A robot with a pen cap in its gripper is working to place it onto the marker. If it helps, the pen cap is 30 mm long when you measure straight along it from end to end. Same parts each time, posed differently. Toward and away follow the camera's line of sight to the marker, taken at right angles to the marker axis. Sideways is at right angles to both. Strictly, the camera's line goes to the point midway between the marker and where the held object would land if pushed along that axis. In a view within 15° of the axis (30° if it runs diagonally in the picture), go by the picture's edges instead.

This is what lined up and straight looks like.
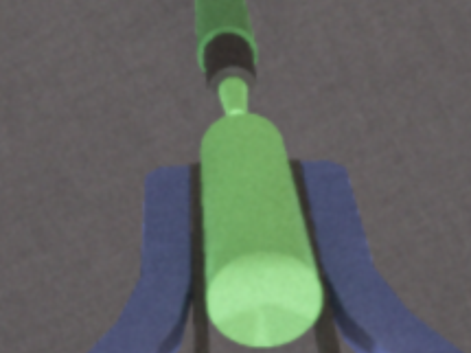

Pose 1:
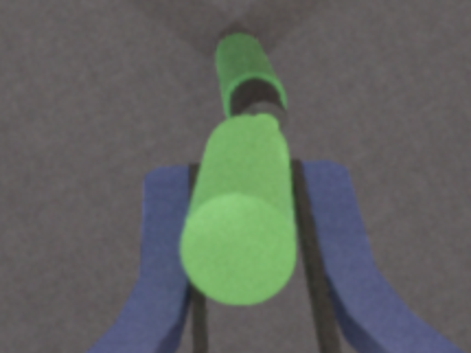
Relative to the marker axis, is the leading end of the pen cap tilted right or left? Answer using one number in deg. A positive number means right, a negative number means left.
6
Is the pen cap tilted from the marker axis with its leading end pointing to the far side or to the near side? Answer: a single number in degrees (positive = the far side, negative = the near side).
2
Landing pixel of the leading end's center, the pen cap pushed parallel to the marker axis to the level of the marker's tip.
(245, 150)

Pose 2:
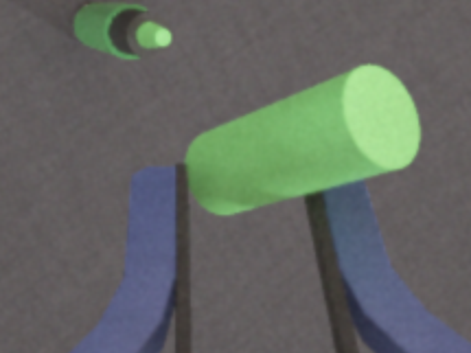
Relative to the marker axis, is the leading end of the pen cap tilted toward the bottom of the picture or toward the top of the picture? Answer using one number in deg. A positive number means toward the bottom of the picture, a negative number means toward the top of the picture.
28
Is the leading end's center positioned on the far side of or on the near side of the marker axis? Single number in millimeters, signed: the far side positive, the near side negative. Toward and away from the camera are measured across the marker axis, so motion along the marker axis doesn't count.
9
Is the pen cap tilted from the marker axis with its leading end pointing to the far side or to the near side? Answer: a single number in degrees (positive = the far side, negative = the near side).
-9
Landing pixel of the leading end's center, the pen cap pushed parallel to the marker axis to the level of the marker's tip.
(173, 142)

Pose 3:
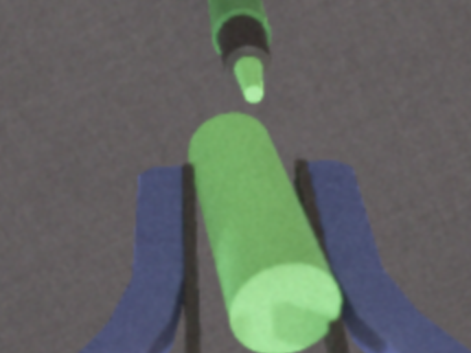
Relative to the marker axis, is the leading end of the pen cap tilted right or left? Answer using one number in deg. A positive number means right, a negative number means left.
-7
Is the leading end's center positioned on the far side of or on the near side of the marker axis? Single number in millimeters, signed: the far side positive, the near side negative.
1
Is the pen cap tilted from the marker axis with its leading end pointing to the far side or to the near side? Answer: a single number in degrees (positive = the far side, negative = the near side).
-4
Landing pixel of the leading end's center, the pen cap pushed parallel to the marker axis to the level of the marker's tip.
(224, 105)

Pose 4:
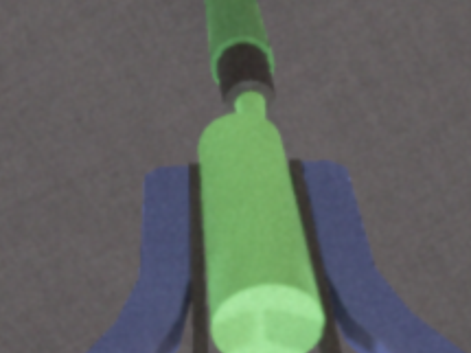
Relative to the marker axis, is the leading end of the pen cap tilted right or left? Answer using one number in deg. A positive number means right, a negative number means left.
0
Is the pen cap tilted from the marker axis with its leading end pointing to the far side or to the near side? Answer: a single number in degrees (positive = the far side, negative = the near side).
-7
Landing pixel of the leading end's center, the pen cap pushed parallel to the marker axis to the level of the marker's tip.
(238, 137)

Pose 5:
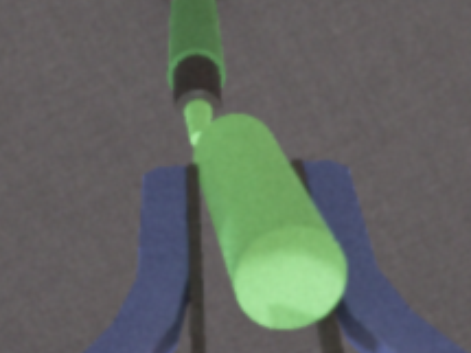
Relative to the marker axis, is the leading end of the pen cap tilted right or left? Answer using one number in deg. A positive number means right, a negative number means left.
-7
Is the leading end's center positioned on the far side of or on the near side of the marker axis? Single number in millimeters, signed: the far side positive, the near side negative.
-5
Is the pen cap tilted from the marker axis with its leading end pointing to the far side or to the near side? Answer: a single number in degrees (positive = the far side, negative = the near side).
5
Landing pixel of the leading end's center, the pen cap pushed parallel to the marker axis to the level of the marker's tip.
(228, 107)
